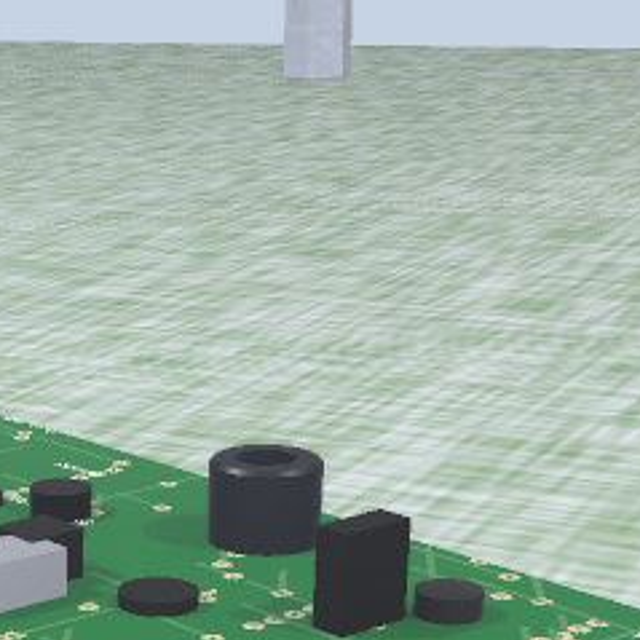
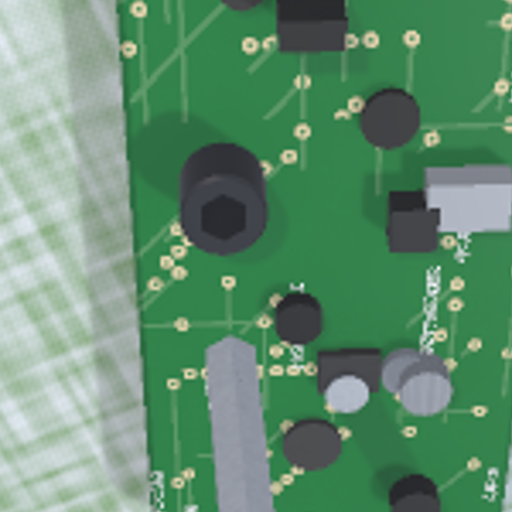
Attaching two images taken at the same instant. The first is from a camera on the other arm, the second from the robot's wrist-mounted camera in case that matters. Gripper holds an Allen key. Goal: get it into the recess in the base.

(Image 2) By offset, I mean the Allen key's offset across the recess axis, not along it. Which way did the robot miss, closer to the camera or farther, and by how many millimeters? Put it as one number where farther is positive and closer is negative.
-4 mm
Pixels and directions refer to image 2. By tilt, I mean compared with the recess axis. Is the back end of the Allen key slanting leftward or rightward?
It slants rightward.
